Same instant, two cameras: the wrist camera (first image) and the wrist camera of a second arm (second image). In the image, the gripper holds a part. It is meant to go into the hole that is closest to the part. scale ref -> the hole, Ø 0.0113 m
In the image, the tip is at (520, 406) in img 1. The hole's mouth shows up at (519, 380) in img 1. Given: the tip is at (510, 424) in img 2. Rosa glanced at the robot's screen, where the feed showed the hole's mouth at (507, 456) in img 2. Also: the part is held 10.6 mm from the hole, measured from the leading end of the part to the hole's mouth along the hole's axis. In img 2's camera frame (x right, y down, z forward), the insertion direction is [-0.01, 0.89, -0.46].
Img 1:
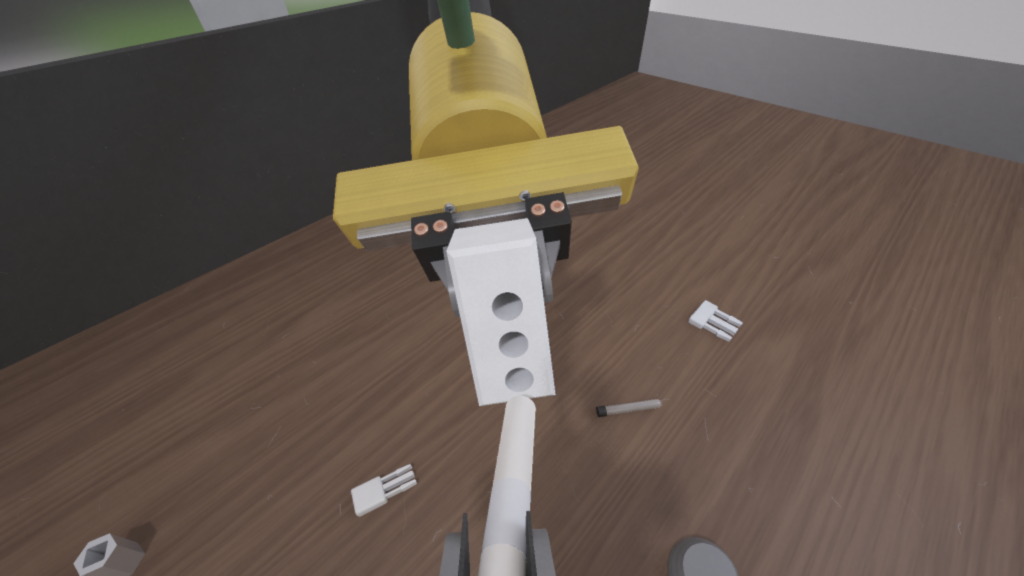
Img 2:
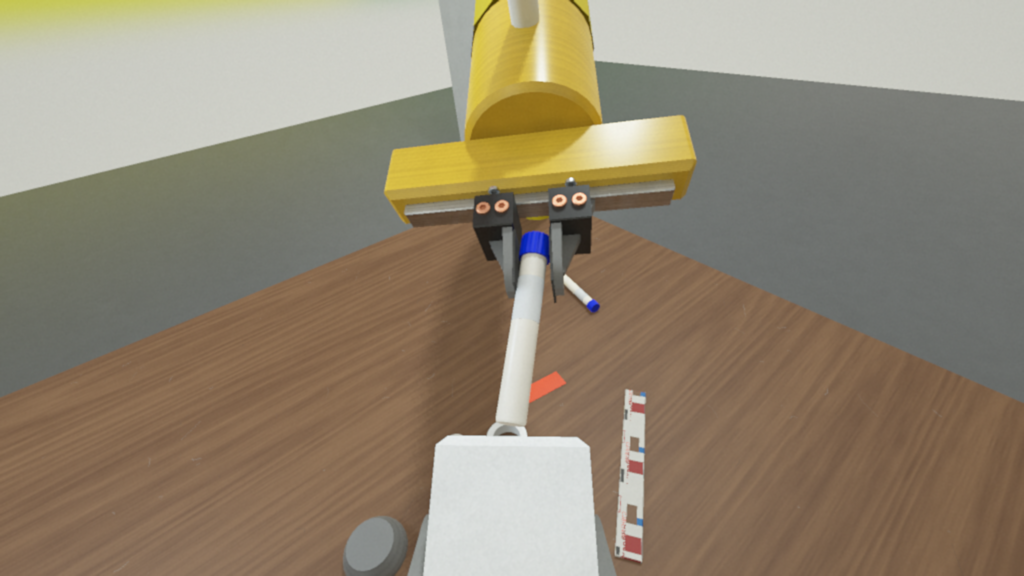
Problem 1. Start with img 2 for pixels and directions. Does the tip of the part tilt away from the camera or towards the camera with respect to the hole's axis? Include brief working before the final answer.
Tip at (510, 424)
50 mm back along its center line: (529, 295)
If it were straight, that would be at (512, 295)
The difference has a component of 1.6 px towards the camera
At about 1.09 px/mm, that's 1.6 / 1.09 = 1.5 mm
Its back end leans asin(1.5 / 50) = 2° that way, so its tip points away from the camera
Answer: away
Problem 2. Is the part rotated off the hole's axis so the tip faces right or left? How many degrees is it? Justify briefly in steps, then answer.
Tip at (510, 424)
50 mm back along its center line: (529, 295)
If it were straight, that would be at (512, 295)
The difference has a component of 16.7 px right
At about 2.47 px/mm, that's 16.7 / 2.47 = 6.8 mm
Its back end leans asin(6.8 / 50) = 8° that way, so its tip points left
Answer: left, 8°
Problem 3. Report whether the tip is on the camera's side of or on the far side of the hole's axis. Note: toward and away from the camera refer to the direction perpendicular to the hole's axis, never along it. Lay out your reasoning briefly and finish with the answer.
Img 2: tip at (510, 424), hole at (507, 456)
Img 1: tip at (520, 406), hole at (519, 380)
Let g be the gap along the axis, d the offset away from img 2's camera, and s the offset to the right in img 2
s ≈ 0.8 mm
In img 2 it looks 10.3 mm out along the axis: 1.0 g - 0.07 d = 10.3
In img 1 it looks 9.5 mm out along the axis: 0.57 g + 0.82 d + 0.05 s = 9.5
Solving: g = 10.6 mm, d = 4.2 mm
Answer: far side
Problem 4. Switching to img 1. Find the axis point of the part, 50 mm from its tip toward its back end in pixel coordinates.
(506, 533)
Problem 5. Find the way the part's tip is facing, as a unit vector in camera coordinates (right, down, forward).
[0.09, -0.35, 0.93]
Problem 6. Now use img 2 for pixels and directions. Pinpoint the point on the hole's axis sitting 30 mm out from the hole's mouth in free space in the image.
(509, 366)
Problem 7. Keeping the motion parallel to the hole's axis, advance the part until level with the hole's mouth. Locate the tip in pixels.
(510, 457)
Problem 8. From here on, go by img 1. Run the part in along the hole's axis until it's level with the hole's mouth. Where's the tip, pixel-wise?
(519, 389)
